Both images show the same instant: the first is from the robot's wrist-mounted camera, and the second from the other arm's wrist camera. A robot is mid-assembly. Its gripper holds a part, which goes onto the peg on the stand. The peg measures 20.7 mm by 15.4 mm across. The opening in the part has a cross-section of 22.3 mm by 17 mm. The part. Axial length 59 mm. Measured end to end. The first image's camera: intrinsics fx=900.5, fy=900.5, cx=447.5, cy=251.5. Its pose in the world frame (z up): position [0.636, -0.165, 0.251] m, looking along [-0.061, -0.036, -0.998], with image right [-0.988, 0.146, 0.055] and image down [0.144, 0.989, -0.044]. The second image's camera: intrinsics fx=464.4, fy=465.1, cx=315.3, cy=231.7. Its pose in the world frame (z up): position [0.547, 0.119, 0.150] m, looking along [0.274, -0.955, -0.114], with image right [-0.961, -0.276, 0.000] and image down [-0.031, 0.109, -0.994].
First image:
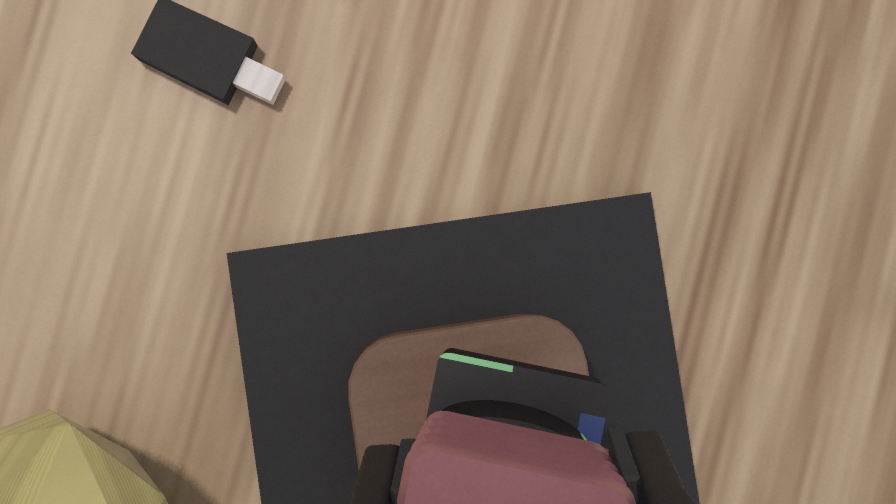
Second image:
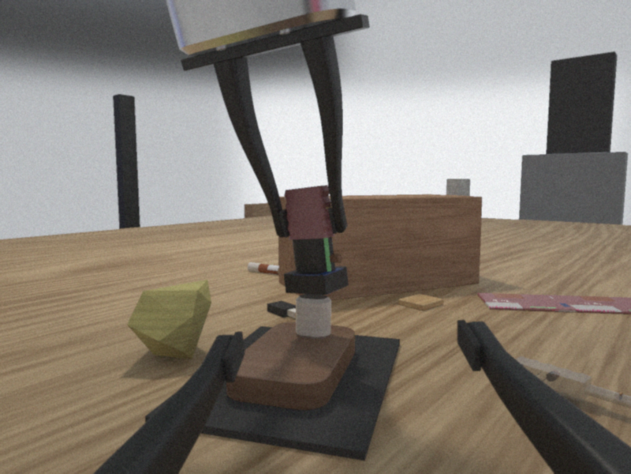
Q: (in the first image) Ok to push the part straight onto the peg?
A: No. Tilt the part's tail end 7° right, pivoting on its leading end. Roll it 20° counterclockwise, as seen from its tail end. Move the part 0.8 mm left and 3.5 mm down in the image. Then slide it straight on.
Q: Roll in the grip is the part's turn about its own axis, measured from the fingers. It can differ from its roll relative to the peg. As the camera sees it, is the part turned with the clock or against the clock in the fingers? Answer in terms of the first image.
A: with
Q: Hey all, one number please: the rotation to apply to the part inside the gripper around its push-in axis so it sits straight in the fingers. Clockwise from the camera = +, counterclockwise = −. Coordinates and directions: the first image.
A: -15°
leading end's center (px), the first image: (510, 428)
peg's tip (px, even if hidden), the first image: (503, 444)
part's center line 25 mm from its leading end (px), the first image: (512, 454)
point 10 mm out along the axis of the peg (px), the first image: (510, 453)
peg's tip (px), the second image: (313, 296)
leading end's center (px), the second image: (317, 289)
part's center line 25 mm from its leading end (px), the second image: (312, 246)
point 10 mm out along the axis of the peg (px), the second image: (313, 279)
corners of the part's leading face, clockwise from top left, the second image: (284, 293), (309, 283), (349, 285), (326, 295)
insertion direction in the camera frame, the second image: [0.00, 0.99, 0.11]
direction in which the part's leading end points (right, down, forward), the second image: [0.11, 0.99, 0.08]
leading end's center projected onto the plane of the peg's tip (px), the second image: (317, 295)
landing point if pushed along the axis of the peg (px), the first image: (508, 425)
